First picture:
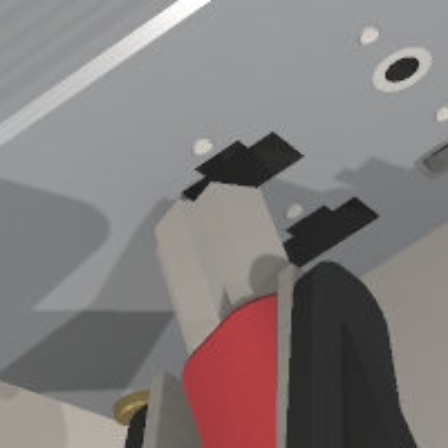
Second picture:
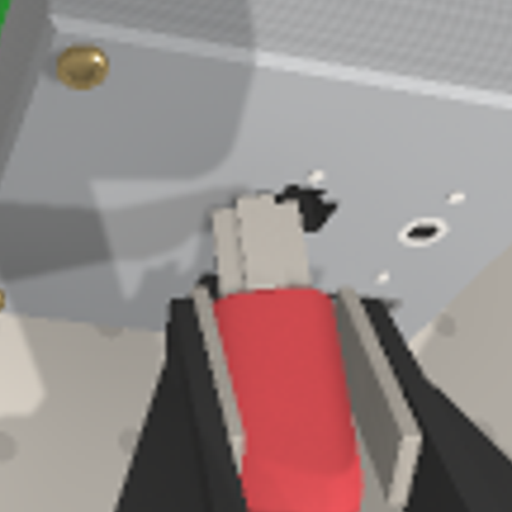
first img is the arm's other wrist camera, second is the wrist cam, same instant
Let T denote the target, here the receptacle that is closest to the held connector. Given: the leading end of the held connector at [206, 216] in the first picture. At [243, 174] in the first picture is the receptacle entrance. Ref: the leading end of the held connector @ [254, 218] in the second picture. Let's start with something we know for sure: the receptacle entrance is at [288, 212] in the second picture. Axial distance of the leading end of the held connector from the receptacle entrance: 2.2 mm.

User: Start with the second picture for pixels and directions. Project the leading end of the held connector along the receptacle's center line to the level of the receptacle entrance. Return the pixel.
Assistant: [252, 205]

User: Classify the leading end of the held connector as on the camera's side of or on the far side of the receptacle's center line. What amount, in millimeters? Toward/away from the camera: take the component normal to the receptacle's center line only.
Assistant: camera's side, 3.1 mm

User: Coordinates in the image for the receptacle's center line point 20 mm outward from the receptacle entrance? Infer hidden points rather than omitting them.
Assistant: [307, 334]

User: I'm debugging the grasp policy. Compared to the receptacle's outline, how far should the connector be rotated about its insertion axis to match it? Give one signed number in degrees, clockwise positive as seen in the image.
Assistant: 24°

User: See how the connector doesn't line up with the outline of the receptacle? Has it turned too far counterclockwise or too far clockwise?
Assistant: counterclockwise

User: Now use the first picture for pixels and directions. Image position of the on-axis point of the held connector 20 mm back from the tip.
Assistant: [266, 382]

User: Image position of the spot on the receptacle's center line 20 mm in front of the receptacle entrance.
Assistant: [307, 334]

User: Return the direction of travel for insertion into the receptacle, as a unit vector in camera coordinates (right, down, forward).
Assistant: [-0.34, -0.67, 0.66]

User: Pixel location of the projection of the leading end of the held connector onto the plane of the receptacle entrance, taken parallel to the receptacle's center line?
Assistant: [200, 200]

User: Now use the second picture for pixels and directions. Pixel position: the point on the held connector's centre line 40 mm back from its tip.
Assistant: [291, 484]
